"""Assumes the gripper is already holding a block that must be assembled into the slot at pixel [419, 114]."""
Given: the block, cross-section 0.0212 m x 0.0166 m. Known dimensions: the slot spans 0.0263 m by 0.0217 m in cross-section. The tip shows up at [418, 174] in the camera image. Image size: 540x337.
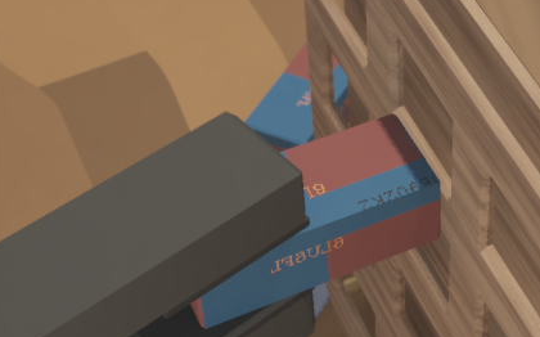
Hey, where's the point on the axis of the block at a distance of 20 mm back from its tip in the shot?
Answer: [326, 208]
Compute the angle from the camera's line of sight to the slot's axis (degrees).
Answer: 73°
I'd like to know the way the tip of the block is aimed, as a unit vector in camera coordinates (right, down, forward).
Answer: [0.86, -0.28, 0.42]
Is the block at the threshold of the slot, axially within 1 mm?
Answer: yes
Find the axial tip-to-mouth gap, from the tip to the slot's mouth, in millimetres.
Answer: 0 mm
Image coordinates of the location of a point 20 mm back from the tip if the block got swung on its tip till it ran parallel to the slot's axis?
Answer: [326, 207]
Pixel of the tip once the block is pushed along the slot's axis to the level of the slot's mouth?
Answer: [420, 174]
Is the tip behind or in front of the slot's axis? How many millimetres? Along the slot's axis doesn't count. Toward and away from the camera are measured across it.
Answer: behind, 13 mm
